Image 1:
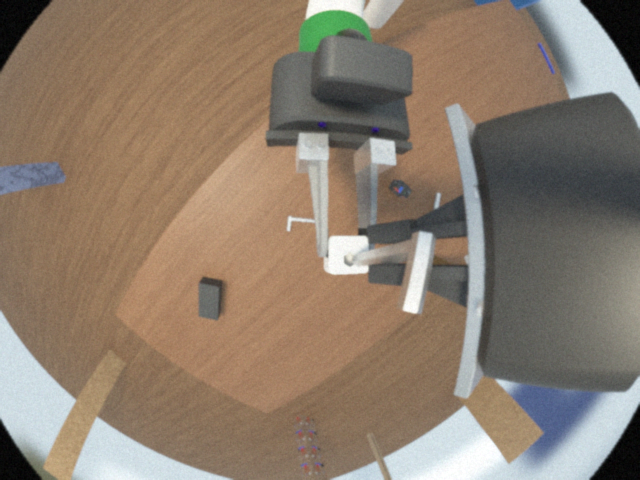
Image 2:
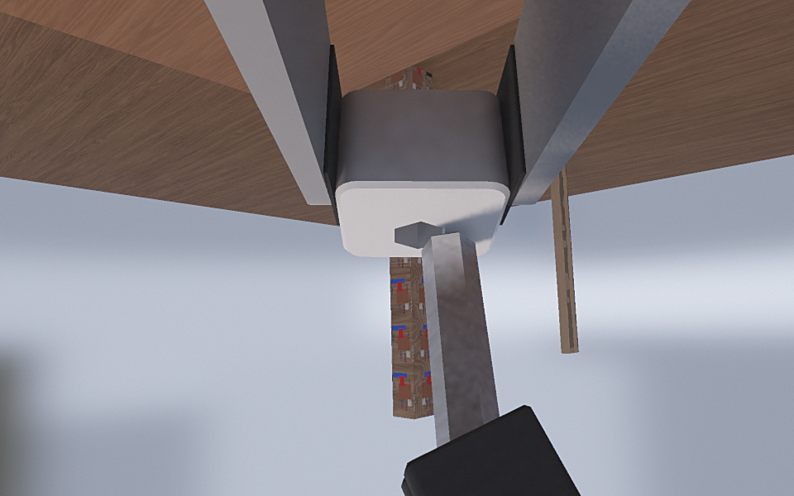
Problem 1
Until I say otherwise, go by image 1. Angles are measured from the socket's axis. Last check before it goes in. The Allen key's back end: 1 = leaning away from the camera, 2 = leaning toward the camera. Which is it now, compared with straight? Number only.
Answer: 1
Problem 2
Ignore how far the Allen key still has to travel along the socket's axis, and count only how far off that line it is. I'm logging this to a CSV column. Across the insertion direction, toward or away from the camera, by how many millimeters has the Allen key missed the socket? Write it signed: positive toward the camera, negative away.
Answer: -4.7
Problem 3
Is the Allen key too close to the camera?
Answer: No.
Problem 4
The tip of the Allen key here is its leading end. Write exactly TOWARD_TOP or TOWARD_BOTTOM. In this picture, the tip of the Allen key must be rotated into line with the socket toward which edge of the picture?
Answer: TOWARD_TOP
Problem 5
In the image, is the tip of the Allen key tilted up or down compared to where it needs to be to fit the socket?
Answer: down
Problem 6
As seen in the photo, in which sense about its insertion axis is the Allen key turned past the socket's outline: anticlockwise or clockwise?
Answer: clockwise
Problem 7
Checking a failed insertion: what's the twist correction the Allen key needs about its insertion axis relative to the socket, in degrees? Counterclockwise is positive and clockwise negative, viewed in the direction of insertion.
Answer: 18°
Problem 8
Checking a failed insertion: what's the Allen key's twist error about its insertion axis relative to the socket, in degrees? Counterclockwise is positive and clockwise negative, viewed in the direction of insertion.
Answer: -18°
